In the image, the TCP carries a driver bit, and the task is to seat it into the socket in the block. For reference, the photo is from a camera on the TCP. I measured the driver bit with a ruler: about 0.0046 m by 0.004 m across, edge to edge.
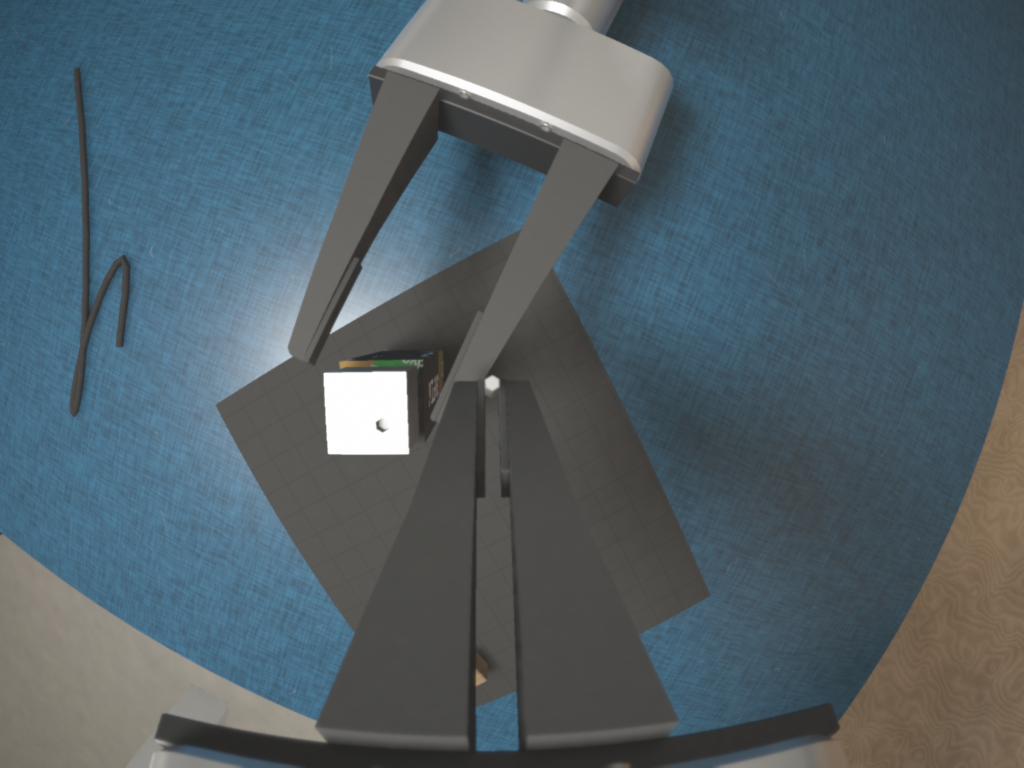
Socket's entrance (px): [382, 425]
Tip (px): [490, 391]
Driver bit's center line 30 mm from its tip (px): [492, 384]
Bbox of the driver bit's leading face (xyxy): [484, 385, 496, 397]
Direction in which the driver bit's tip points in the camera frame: [-0.03, 0.08, 1.00]
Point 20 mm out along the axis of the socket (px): [369, 437]
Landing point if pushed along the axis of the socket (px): [490, 391]
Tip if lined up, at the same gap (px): [381, 425]
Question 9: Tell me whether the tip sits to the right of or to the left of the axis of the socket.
Right
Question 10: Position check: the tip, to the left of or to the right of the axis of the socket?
Right
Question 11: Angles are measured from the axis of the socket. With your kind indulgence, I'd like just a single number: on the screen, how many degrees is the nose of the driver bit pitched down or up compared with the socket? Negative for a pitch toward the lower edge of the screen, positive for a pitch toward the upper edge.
-11°
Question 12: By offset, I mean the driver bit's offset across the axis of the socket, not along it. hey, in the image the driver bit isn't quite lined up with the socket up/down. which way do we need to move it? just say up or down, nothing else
down
